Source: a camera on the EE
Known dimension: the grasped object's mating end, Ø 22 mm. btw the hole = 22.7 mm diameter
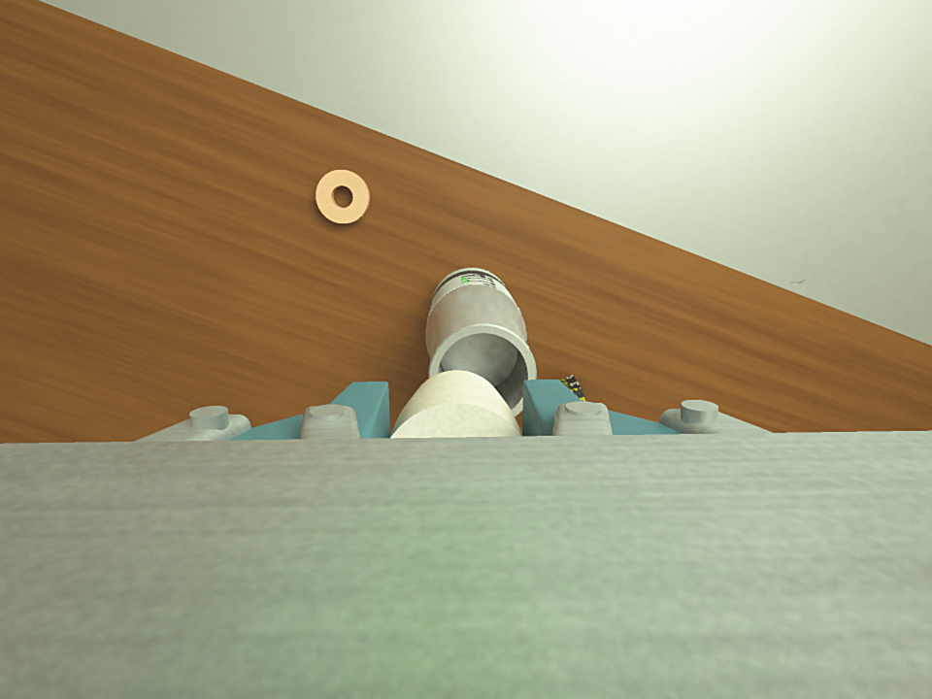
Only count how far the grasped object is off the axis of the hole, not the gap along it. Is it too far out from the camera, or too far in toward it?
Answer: Too far in toward the camera, 2.9 mm.
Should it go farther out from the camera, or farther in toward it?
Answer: Farther out from the camera, 2.9 mm.
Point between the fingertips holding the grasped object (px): x=456, y=445
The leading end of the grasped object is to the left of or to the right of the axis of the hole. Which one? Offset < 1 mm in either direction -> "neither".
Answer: Left
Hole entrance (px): x=482, y=377
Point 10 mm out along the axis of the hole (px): x=484, y=389
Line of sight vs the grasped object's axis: 21°
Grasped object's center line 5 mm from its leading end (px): x=456, y=425
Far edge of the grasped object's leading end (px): x=460, y=459
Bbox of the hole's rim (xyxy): [437, 333, 527, 420]
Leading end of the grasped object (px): x=456, y=415
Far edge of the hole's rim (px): x=486, y=420
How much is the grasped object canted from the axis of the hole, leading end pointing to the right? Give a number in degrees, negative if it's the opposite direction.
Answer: 0
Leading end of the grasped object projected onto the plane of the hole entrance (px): x=455, y=368
